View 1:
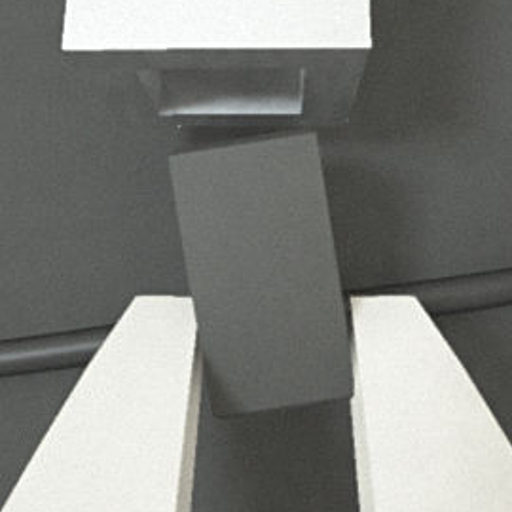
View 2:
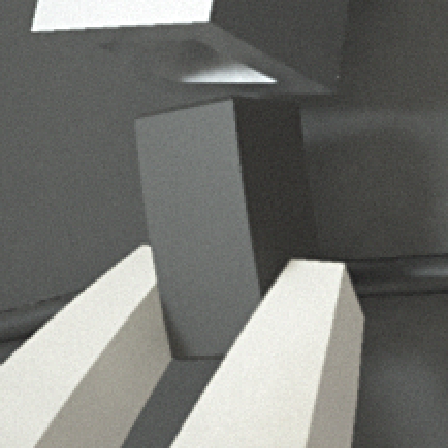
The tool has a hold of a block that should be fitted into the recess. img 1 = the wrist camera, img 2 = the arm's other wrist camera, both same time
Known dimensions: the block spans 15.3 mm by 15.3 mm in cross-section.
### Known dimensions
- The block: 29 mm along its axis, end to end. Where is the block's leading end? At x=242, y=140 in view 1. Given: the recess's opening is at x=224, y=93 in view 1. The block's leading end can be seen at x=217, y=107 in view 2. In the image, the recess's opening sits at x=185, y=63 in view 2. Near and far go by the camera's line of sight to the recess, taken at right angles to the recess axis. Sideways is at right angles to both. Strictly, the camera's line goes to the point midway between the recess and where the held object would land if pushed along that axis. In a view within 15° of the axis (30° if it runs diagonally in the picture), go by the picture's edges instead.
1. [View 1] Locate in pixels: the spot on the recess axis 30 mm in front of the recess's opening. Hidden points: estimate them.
x=221, y=381
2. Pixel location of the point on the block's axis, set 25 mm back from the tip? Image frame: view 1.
x=278, y=357
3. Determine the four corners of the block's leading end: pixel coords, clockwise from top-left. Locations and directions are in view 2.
x=141, y=113, x=230, y=94, x=292, y=100, x=207, y=117
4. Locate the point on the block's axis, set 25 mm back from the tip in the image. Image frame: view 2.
x=248, y=312
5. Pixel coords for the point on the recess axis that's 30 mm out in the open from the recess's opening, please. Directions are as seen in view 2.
x=158, y=322
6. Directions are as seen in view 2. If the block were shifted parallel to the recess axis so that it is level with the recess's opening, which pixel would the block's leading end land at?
x=222, y=76
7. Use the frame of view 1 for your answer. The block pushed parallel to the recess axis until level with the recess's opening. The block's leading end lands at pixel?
x=243, y=107
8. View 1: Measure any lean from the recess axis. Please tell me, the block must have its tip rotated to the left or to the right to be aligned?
To the right.
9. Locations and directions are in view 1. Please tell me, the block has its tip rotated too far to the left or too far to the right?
Too far to the left.
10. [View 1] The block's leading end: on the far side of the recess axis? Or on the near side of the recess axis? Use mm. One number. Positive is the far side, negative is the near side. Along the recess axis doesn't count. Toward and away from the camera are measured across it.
6
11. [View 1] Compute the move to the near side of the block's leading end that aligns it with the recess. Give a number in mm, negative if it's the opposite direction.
6
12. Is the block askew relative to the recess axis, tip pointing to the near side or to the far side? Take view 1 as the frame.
near side
